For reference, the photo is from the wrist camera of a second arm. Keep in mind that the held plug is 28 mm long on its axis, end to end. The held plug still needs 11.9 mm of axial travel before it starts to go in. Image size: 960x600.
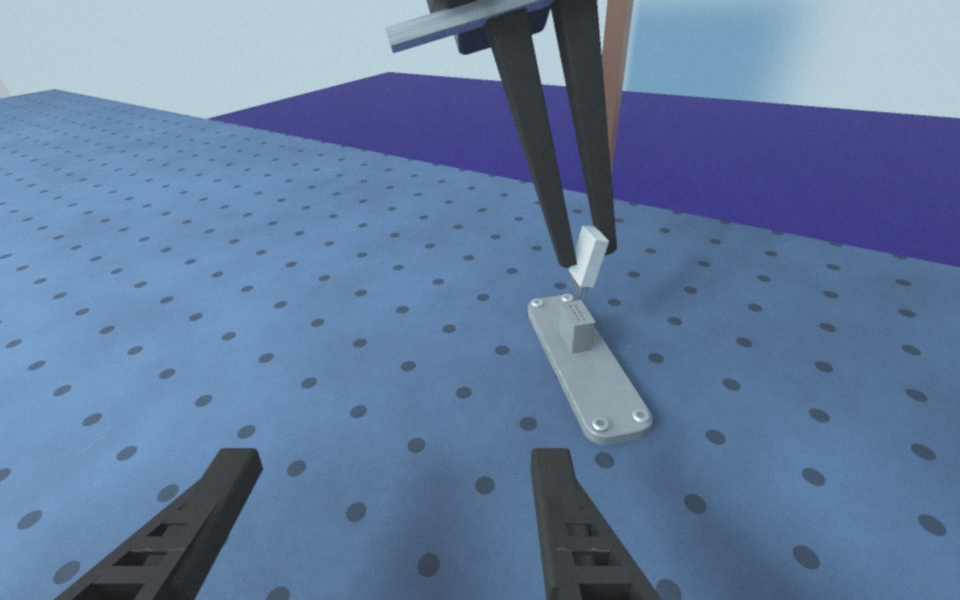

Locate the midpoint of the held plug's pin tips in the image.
(577, 290)

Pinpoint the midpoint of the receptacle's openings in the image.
(577, 312)

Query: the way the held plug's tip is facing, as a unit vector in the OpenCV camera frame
[-0.15, 0.83, 0.54]

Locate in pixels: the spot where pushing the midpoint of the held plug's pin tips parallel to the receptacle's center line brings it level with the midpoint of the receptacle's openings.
(575, 311)

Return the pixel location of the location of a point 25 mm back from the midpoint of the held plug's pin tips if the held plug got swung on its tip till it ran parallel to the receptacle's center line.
(582, 241)

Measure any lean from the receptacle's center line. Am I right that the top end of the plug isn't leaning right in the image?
No

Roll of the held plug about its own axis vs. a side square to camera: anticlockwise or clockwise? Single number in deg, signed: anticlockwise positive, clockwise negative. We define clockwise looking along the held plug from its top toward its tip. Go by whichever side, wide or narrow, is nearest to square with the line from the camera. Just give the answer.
31

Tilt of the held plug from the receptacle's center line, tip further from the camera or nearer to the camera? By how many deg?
nearer, 5 deg

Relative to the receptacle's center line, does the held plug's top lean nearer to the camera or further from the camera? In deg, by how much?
further, 5 deg

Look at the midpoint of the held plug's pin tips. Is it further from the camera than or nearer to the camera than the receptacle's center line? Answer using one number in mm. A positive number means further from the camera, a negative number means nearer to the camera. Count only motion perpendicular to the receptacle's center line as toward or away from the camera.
0.4

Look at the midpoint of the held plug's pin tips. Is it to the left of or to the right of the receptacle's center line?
left

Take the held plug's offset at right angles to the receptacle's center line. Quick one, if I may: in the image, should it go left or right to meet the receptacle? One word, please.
right
